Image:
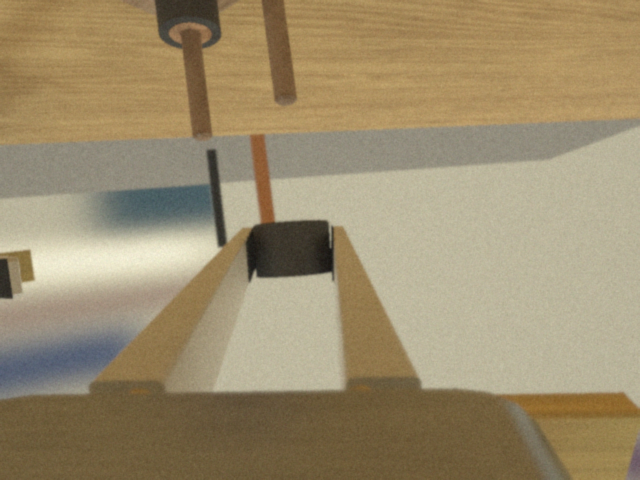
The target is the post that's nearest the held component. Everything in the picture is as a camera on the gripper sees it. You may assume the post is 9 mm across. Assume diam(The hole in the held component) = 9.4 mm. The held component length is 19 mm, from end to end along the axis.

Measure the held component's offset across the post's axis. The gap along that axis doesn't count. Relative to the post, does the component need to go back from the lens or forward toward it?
Back from the lens, 5.5 mm.
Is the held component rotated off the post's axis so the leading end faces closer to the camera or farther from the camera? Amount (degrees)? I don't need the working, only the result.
Closer, 4°
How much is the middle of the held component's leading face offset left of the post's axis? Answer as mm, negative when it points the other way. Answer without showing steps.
4.2
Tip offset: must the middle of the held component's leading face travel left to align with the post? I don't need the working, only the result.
No
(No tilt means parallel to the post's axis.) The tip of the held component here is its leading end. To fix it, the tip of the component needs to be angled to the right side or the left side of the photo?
It needs to be angled to the left side.
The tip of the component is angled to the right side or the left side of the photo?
It is angled to the right side.
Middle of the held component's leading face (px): (291, 222)
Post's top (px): (286, 102)
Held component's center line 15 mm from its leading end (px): (293, 263)
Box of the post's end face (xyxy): [277, 99, 294, 105]
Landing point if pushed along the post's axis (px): (274, 98)
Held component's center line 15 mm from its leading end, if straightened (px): (296, 262)
